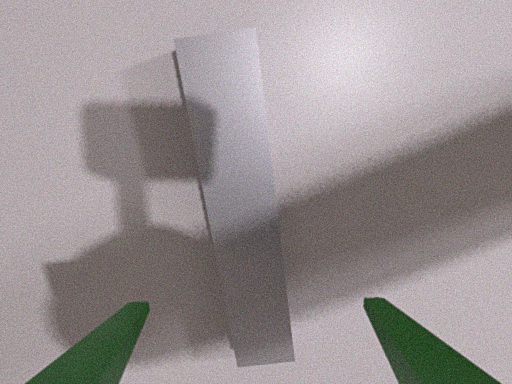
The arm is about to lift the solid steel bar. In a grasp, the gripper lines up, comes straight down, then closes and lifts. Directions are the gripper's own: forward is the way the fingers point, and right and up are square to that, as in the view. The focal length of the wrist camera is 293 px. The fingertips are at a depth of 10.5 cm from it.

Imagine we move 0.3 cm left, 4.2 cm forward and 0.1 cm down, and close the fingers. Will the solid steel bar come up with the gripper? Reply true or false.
true

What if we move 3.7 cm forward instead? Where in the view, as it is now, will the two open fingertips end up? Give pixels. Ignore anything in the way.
(175, 254) and (335, 251)

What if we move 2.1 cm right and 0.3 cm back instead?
(207, 310) and (427, 306)

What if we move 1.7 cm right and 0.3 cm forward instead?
(197, 298) and (405, 294)

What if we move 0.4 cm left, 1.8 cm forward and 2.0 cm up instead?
(147, 232) and (341, 229)

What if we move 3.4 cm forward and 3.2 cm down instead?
(179, 313) and (333, 310)

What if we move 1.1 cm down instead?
(152, 330) and (360, 326)

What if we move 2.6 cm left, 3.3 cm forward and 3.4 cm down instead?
(129, 319) and (282, 316)
